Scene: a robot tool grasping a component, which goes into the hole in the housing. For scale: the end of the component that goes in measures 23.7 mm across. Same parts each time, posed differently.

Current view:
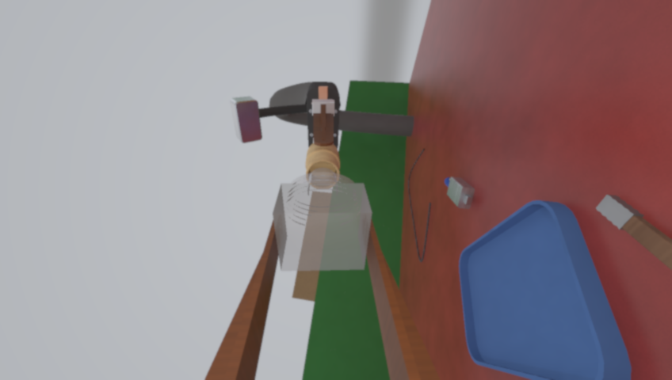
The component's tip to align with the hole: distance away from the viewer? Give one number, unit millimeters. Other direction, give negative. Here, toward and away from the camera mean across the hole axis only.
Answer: 0.0

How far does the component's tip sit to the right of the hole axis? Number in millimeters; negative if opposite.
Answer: 0.0

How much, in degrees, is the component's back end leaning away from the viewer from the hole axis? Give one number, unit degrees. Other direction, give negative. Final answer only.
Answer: 0.0

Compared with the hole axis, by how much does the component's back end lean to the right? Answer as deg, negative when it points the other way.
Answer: 0.0

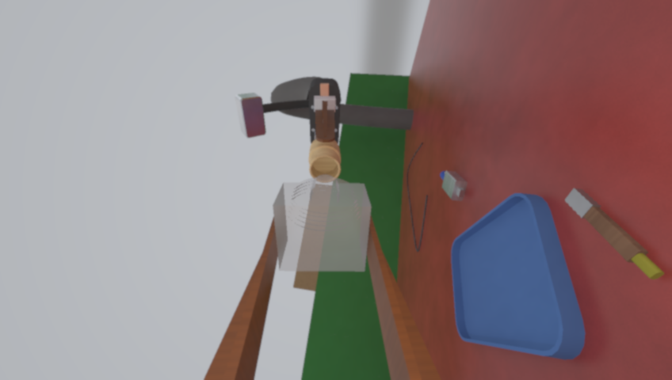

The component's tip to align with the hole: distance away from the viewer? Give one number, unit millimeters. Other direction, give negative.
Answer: -2.5

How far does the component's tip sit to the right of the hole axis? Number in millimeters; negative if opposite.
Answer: 0.0

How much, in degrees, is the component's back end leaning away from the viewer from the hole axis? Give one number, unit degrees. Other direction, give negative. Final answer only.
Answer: -9.3

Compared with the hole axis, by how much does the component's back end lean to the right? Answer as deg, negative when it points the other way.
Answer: -1.7

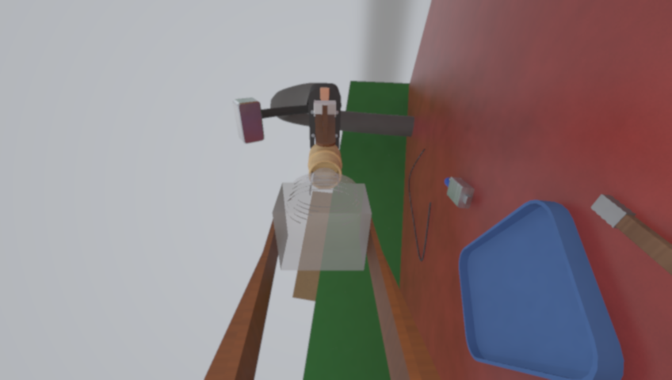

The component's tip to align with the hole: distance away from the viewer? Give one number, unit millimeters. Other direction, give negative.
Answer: 2.2

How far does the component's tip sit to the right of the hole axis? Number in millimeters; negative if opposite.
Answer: -0.4

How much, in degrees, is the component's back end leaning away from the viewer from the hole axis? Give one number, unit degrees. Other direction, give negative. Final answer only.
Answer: 0.0

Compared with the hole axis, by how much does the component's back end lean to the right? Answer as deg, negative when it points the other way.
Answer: -1.6
